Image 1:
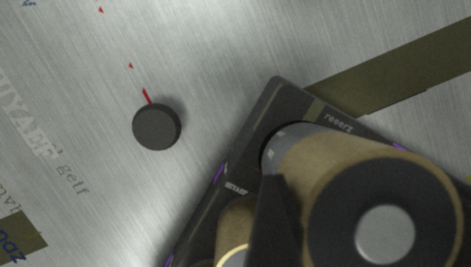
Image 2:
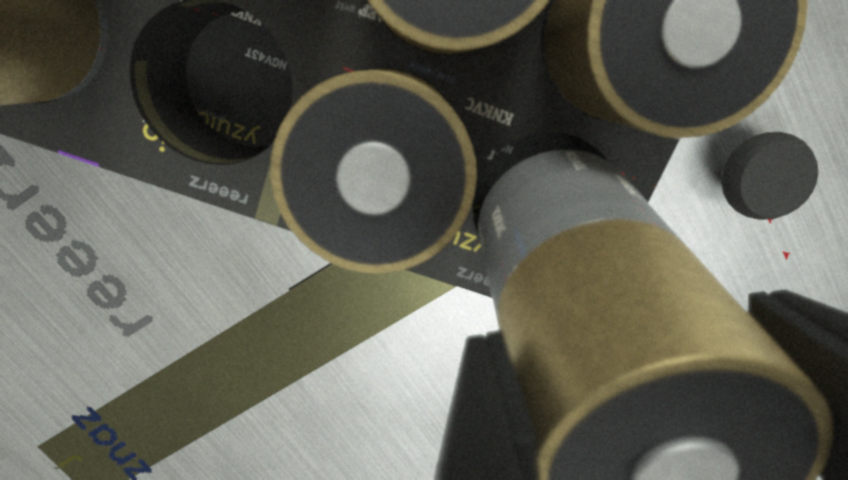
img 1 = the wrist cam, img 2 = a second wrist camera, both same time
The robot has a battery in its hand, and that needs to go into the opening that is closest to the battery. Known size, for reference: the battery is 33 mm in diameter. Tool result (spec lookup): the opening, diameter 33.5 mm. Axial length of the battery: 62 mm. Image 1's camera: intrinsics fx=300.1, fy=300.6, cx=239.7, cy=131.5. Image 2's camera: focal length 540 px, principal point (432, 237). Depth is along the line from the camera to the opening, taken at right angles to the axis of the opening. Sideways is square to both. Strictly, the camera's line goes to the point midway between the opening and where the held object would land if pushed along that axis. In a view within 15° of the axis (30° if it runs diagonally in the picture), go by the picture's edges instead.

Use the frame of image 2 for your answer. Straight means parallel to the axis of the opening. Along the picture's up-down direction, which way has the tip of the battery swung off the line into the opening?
Upward

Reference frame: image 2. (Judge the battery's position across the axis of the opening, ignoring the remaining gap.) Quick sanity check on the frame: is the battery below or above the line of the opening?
Below

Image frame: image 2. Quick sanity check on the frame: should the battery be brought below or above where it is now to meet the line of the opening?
Above
